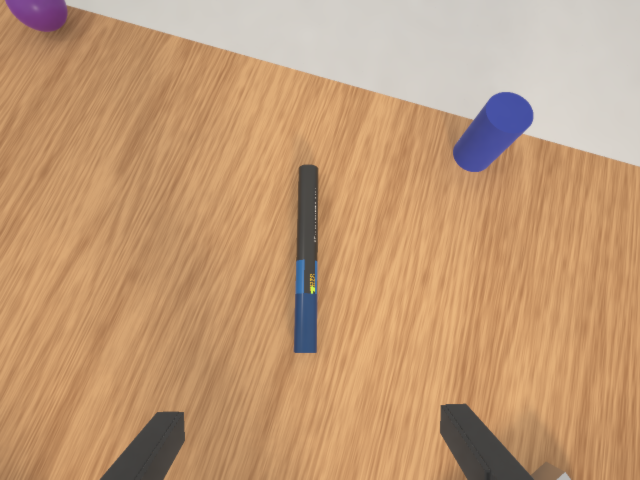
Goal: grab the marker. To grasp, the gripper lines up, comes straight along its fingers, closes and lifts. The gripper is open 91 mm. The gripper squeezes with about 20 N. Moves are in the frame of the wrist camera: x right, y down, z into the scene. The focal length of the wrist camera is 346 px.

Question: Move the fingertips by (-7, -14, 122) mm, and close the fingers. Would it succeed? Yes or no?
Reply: Yes

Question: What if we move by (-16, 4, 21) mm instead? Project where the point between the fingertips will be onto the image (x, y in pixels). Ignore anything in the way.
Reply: (275, 404)

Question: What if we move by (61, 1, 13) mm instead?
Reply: (469, 406)

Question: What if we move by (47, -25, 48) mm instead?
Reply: (409, 321)

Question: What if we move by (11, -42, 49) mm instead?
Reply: (338, 286)
